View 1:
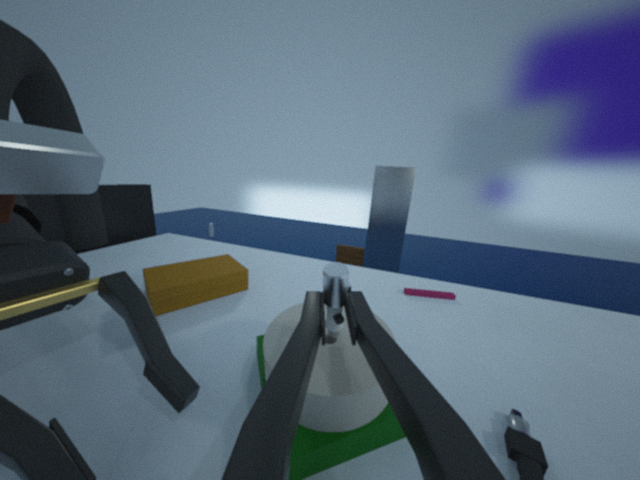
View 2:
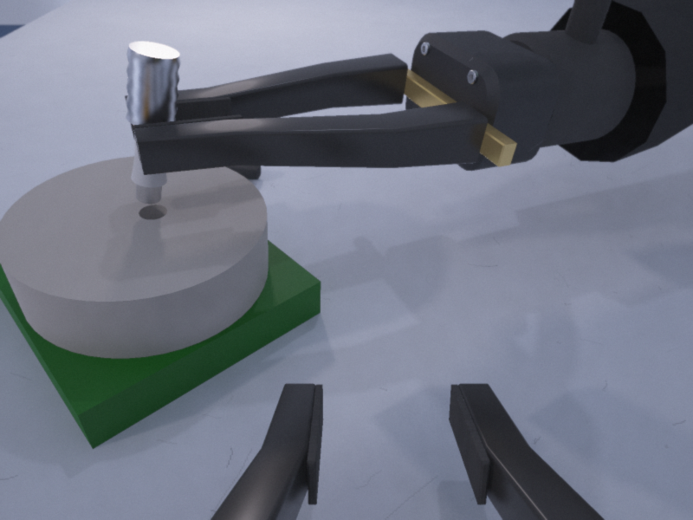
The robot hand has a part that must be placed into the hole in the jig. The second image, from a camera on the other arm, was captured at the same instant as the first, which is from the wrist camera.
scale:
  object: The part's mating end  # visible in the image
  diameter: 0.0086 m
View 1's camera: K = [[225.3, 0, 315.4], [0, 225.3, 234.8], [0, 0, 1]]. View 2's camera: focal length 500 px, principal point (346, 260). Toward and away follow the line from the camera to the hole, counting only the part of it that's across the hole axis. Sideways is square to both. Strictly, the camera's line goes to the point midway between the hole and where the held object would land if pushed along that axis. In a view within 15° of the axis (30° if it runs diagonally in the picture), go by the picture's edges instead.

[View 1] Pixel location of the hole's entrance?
(329, 338)

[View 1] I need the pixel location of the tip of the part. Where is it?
(333, 332)

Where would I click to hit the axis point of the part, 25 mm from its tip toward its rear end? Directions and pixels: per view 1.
(334, 304)

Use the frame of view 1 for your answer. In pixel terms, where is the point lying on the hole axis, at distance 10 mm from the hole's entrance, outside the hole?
(329, 326)

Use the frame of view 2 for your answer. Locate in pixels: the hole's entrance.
(153, 212)

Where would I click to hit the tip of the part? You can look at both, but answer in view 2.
(148, 197)

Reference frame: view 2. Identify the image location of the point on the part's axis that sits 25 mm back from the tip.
(151, 133)

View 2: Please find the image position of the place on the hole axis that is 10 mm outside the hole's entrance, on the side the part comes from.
(148, 188)

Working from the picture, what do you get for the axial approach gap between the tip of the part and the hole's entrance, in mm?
5

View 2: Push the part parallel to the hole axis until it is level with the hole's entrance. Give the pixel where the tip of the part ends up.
(150, 208)

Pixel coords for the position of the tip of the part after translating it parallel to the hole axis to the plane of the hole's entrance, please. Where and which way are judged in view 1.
(333, 338)

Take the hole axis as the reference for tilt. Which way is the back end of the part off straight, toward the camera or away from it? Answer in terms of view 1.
Toward the camera, by 11°.

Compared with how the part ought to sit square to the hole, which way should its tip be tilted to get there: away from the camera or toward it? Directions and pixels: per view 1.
Toward it

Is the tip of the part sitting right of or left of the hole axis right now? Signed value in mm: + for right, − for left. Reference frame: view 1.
3

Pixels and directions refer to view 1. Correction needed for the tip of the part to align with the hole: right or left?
left

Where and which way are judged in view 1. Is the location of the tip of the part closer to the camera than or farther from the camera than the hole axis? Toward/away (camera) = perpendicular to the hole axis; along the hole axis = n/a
farther
